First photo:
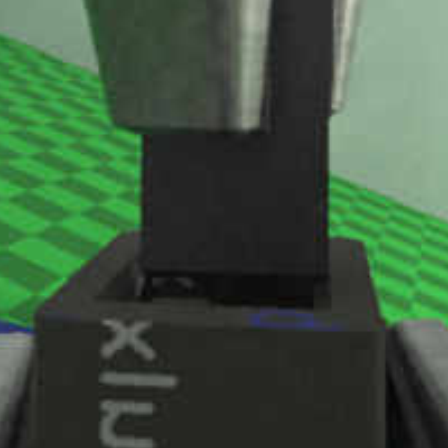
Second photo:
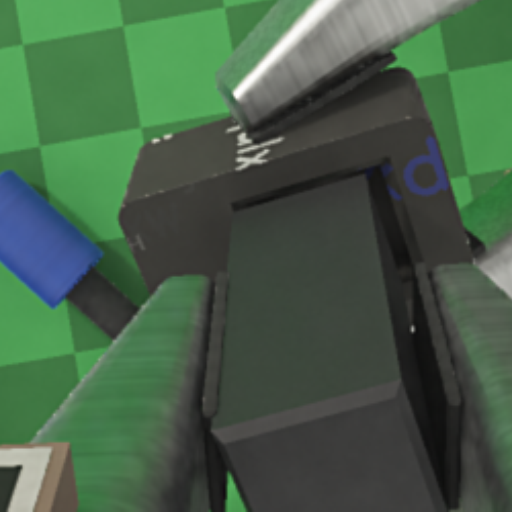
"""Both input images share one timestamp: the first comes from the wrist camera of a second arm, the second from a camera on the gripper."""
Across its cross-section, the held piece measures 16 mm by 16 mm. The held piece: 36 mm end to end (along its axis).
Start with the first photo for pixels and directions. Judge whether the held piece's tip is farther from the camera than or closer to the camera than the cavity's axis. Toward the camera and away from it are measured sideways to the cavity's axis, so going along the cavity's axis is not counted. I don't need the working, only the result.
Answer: farther

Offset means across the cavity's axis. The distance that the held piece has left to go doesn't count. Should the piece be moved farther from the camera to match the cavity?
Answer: No

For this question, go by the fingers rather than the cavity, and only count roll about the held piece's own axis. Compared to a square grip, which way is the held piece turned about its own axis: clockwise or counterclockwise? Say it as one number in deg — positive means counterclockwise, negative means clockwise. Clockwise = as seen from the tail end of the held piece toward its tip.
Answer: 15.6

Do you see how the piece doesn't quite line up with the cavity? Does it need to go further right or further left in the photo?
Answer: It needs to go further left.

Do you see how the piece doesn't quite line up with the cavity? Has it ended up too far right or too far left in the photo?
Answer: It's ended up too far right.
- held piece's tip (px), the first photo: [240, 263]
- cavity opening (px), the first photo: [221, 279]
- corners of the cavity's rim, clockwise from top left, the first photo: [146, 257], [314, 263], [313, 305], [112, 297]
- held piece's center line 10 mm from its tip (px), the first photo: [240, 154]
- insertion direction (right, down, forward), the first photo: [-0.01, 1.00, -0.01]
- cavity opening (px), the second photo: [333, 248]
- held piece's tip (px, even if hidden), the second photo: [319, 246]
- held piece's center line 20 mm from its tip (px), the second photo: [326, 358]
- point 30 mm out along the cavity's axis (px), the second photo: [352, 431]
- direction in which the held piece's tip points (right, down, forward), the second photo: [-0.01, -0.32, 0.95]
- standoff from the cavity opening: 1.2 mm
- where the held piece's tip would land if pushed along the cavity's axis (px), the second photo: [318, 241]
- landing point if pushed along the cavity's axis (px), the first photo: [239, 276]

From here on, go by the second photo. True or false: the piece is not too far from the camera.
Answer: True

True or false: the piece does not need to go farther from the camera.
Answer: False
